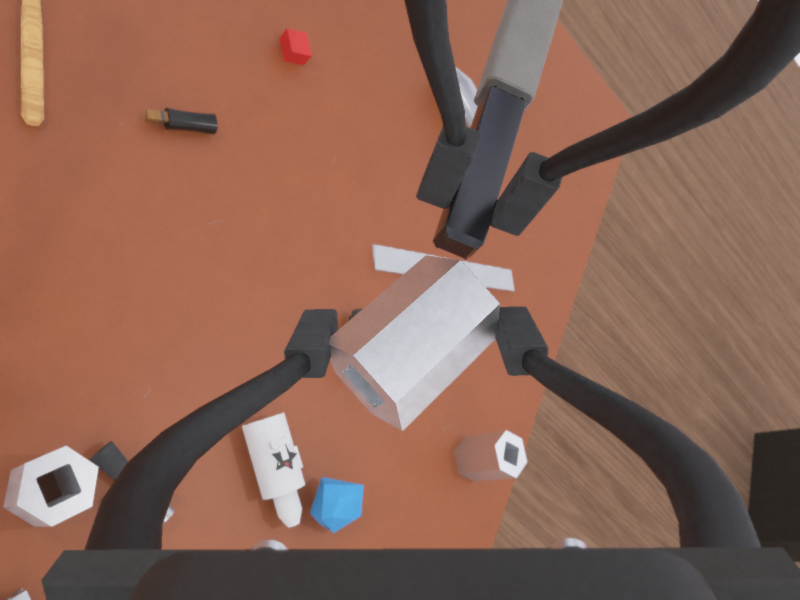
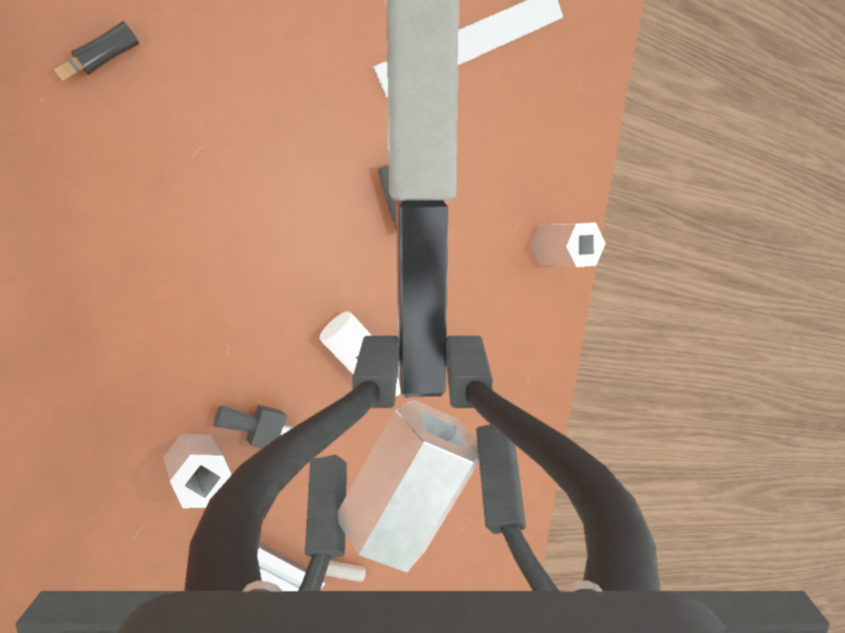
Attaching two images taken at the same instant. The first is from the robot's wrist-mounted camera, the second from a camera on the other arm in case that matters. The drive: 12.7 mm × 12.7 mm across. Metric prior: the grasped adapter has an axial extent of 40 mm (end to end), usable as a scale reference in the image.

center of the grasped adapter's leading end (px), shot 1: [462, 294]
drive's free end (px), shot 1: [456, 248]
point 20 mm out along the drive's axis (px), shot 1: [436, 309]
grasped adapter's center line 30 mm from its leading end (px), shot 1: [388, 362]
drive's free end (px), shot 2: [421, 390]
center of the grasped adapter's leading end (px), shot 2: [442, 429]
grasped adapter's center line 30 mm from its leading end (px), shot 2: [395, 509]
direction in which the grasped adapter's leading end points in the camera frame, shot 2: [0.47, -0.85, -0.23]
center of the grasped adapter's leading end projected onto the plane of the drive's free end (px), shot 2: [442, 389]
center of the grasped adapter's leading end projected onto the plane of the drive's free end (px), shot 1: [474, 256]

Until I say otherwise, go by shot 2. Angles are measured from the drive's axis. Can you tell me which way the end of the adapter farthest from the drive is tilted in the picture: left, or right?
Left

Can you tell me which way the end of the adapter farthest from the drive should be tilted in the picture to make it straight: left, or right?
Right

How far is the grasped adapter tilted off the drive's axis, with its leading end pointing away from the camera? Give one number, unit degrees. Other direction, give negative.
4

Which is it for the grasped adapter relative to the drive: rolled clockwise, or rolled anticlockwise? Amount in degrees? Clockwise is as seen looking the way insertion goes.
clockwise, 1 deg

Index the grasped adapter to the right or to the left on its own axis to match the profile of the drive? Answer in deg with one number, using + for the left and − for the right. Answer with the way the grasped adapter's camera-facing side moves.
1

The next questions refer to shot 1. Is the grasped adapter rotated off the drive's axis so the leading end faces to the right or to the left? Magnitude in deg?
right, 27 deg

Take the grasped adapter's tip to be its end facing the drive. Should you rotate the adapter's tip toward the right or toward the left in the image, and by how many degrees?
Toward the left, 27°
